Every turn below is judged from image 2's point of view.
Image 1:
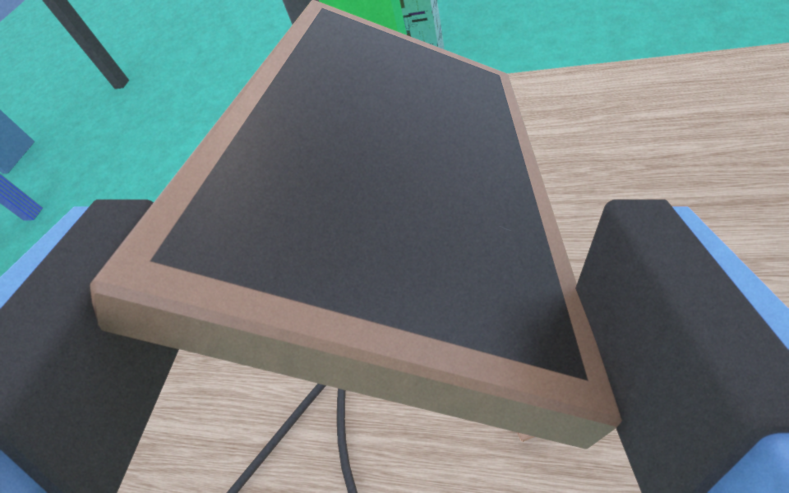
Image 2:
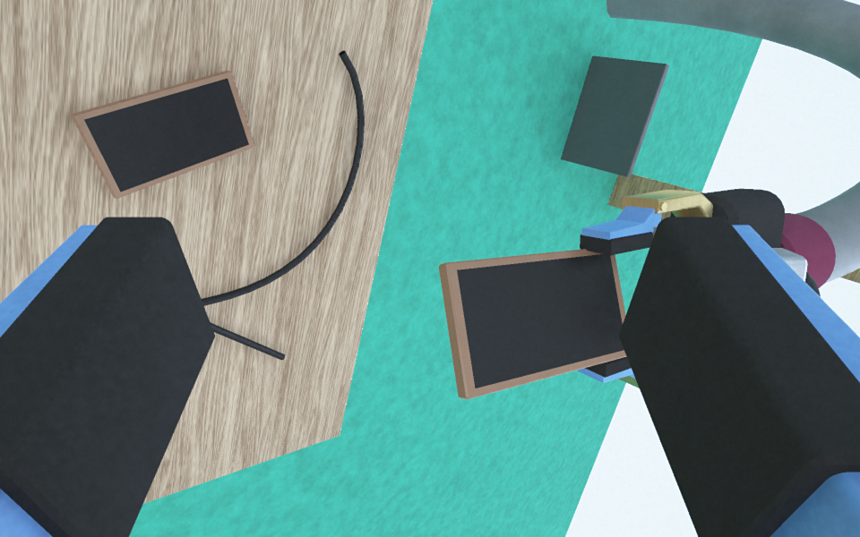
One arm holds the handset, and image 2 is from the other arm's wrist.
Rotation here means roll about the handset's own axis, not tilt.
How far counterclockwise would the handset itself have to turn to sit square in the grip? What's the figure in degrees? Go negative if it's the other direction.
-19
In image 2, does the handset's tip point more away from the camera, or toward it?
Toward
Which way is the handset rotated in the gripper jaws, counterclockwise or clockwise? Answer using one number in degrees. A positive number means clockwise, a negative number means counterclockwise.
-19
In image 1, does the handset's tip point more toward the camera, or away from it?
Away
